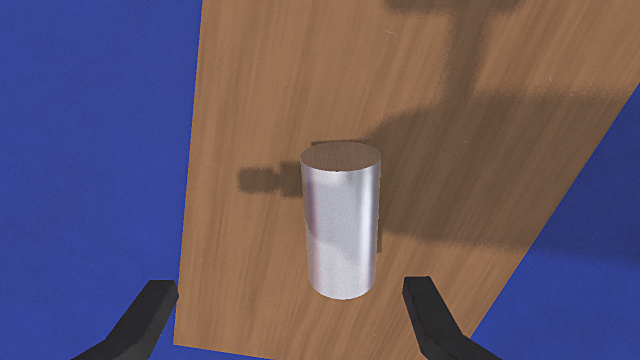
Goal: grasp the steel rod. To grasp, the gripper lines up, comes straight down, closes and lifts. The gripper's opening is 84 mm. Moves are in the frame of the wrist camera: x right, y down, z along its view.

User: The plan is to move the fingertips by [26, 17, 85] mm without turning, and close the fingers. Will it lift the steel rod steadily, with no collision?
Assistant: No

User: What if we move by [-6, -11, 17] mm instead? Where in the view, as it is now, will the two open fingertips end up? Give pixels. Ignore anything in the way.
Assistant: [180, 249] and [379, 247]

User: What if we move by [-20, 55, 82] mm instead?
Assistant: [202, 333] and [337, 331]

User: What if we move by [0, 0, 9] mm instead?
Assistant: [186, 281] and [397, 278]

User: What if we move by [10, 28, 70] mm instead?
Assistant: [246, 296] and [389, 294]

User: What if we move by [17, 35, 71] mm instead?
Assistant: [259, 307] and [401, 305]

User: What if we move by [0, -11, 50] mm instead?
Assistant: [220, 236] and [379, 234]

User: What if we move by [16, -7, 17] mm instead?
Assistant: [233, 259] and [430, 257]

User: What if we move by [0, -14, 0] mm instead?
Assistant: [177, 251] and [403, 248]
